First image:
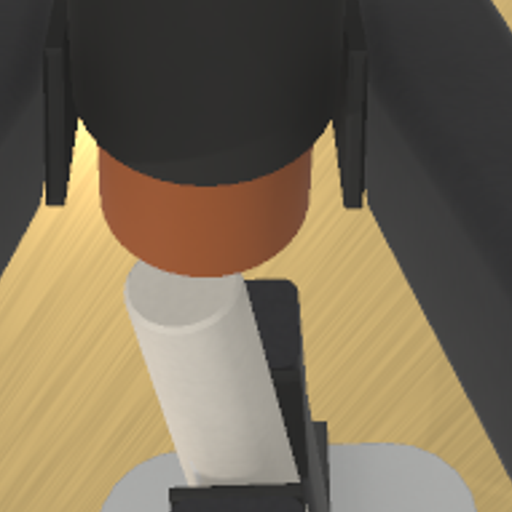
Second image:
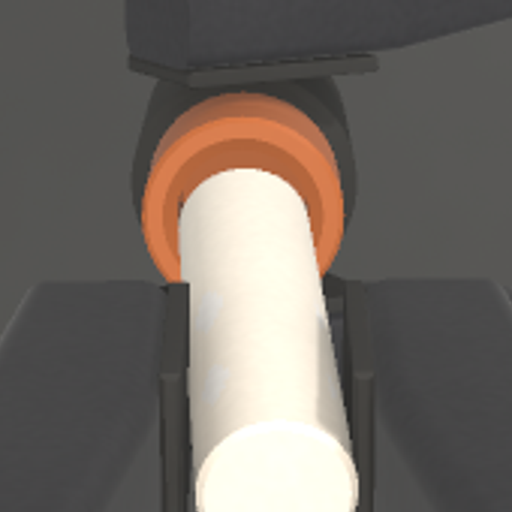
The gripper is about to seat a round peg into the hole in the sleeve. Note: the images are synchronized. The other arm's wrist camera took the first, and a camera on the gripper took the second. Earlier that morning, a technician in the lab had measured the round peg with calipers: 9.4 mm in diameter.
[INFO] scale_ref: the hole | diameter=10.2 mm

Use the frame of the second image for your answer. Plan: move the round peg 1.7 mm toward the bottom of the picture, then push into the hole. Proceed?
Not yet. Tilt the round peg's rear end 3.1° to the left and 10.7° toward the top of the picture, pivoting on its tip. Then make that move, and push it straight in.
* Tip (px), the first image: (181, 282)
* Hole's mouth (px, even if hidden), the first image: (204, 194)
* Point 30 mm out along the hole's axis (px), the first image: (203, 405)
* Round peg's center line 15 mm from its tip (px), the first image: (215, 390)
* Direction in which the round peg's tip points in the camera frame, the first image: [-0.17, -0.69, -0.71]
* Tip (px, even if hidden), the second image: (243, 227)
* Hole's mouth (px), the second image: (243, 217)
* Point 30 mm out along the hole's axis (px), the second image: (239, 314)
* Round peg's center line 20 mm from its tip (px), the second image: (258, 347)
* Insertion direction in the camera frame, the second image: [-0.04, -0.26, 0.96]
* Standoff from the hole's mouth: 11.3 mm
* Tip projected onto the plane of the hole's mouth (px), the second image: (244, 195)
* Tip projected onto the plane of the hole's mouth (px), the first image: (181, 195)
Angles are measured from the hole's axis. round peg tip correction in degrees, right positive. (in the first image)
10.6
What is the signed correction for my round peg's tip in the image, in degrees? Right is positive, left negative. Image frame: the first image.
10.6°
